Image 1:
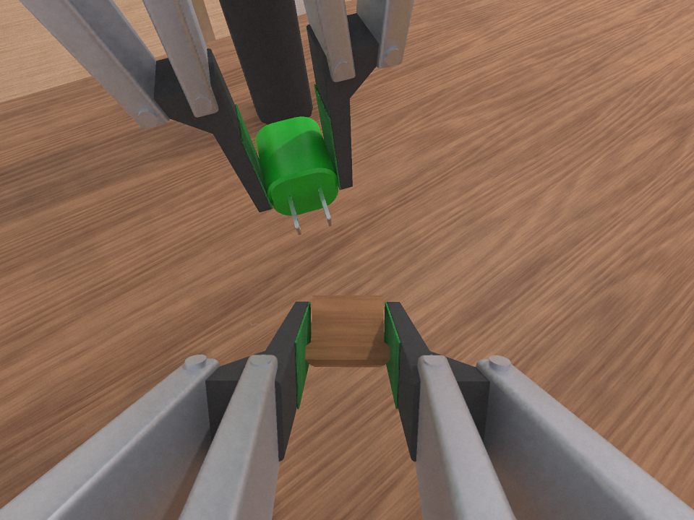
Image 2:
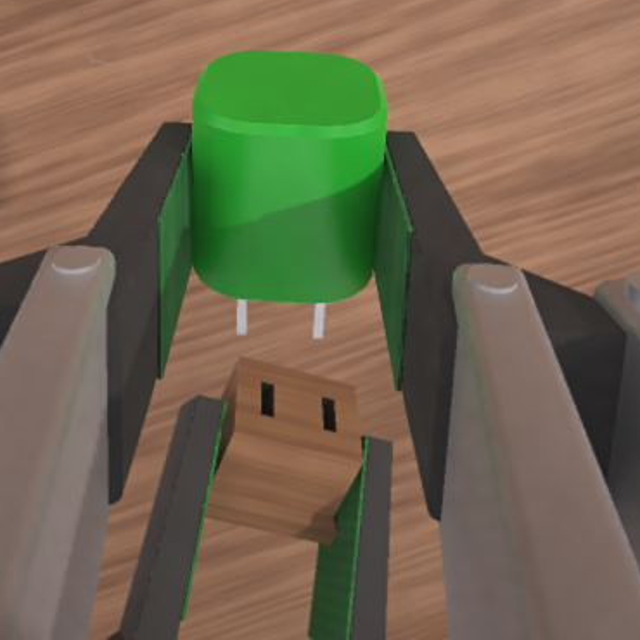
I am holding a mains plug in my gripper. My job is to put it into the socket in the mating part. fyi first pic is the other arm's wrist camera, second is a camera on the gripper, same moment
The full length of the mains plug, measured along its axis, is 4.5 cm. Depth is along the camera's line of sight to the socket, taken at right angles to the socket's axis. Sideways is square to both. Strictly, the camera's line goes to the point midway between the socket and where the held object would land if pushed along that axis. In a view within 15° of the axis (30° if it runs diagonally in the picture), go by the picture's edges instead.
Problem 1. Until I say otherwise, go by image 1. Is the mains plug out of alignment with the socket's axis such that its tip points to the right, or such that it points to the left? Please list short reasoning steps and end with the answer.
Tip at (314, 227)
30 mm back along its center line: (297, 168)
If it were straight, that would be at (317, 164)
The difference has a component of 20.0 px to the left
At about 2.36 px/mm, that's 20.0 / 2.36 = 8.5 mm
Its back end leans asin(8.5 / 30) = 16° that way, so its tip points to the right
=> Right
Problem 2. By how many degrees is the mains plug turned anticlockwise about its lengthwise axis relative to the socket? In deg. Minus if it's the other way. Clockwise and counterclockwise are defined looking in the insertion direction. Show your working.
Across its tip, its midline runs from (296, 232) to (331, 222)
Matched to the socket, that would run from (296, 231) to (331, 222)
So it's rolled about 2° clockwise
=> -2
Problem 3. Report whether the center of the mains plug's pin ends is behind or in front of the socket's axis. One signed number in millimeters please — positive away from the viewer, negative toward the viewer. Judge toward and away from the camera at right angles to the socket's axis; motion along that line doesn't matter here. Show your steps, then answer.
Image 1: tip at (314, 227), socket at (347, 301)
Image 2: tip at (280, 324), socket at (298, 406)
Let g be the gap along the axis, d the offset away from image 1's camera, and s the offset to the right in image 1
s ≈ -13.6 mm
In image 1 it looks 28.7 mm out along the axis: 0.97 g - 0.23 d - 0.01 s = 28.7
In image 2 it looks 9.5 mm out along the axis: 0.7 g + 0.65 d + 0.31 s = 9.5
Solving: g = 27.4 mm, d = -8.5 mm
=> -8.5
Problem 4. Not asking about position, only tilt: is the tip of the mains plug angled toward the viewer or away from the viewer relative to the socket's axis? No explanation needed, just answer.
Toward
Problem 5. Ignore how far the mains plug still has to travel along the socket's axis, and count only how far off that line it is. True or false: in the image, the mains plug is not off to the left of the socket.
False
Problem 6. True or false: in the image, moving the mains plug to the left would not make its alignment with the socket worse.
False
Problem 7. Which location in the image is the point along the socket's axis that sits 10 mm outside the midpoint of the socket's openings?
(347, 276)
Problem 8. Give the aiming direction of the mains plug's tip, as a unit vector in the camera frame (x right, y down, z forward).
[0.28, 0.88, -0.38]
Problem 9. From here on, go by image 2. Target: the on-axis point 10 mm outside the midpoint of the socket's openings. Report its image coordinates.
(315, 371)
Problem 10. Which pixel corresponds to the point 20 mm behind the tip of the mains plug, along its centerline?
(284, 225)
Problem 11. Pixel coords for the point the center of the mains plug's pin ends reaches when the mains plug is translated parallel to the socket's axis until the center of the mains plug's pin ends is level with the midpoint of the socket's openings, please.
(232, 432)
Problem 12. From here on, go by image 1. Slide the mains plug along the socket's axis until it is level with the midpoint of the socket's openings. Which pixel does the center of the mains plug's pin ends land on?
(311, 295)
